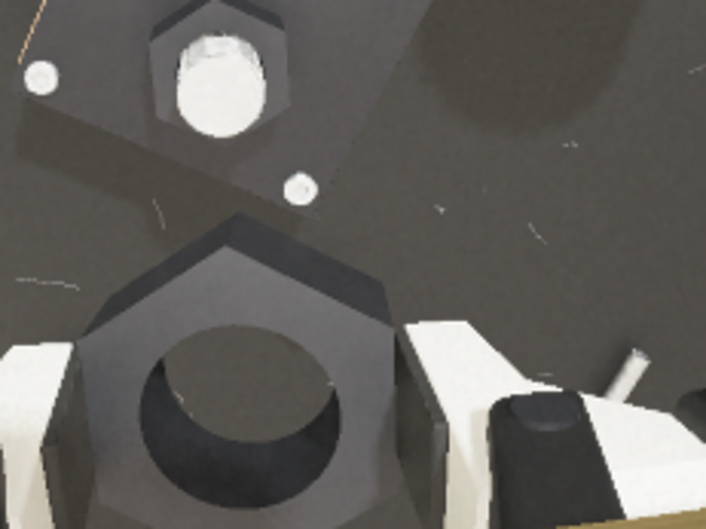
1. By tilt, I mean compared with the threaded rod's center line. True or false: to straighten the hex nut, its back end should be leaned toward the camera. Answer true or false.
false
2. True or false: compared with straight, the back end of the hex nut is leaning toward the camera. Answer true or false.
true
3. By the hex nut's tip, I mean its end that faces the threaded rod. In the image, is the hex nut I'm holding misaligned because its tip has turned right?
Yes
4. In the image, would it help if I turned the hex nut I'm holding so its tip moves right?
No
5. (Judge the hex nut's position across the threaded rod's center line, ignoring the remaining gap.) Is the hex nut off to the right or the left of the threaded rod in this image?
The right
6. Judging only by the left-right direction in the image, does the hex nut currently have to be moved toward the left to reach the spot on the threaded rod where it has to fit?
Yes
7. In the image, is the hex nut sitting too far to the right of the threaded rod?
Yes
